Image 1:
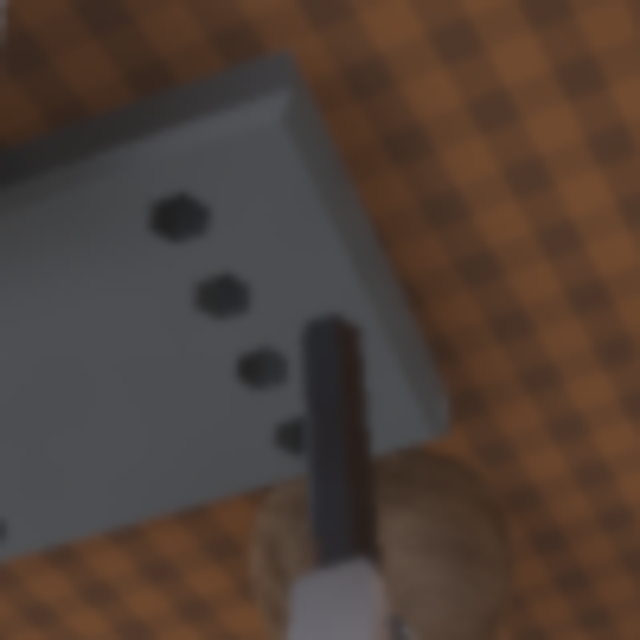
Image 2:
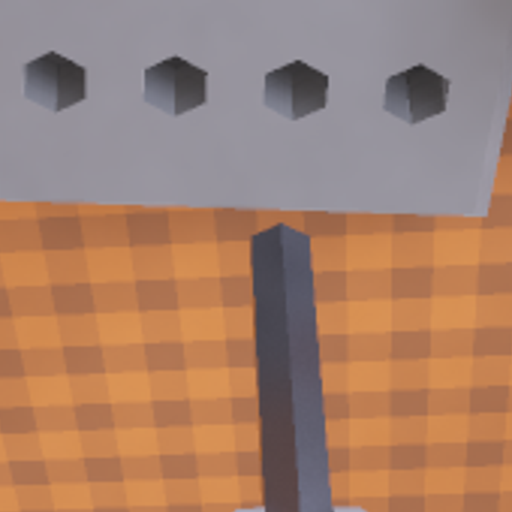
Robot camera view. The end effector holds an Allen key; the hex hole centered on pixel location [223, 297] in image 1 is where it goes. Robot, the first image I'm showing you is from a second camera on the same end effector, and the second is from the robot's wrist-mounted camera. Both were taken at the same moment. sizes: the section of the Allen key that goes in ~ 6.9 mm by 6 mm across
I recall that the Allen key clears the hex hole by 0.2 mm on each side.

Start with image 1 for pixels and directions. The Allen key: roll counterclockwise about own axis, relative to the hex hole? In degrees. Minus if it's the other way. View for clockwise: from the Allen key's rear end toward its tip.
2
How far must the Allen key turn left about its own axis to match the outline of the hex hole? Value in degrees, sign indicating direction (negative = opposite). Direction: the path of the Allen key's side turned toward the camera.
-2
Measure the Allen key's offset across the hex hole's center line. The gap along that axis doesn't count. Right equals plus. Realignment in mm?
-11.3 mm
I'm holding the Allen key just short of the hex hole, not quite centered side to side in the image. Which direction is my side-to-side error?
Rightward.
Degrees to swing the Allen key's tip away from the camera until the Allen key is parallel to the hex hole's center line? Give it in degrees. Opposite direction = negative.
-2
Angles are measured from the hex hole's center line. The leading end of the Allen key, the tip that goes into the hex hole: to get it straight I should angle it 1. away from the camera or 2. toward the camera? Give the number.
2
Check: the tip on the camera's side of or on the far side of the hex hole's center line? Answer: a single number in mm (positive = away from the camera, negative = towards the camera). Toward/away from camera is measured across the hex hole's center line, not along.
-3.0
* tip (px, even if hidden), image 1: (330, 335)
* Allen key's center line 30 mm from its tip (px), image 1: (343, 547)
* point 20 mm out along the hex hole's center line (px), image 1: (224, 426)
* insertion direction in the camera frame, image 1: [-0.02, -0.80, 0.60]
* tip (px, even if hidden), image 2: (279, 246)
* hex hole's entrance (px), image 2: (295, 90)
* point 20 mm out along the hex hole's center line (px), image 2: (300, 220)
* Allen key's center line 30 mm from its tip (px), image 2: (293, 465)
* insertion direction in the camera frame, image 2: [0.01, -0.78, 0.63]
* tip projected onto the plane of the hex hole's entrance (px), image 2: (277, 184)
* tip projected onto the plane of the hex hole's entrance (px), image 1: (325, 273)
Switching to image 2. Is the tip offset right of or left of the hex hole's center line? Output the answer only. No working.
left
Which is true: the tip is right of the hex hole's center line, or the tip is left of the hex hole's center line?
left
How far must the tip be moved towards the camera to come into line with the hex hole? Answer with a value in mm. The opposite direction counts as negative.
11.5
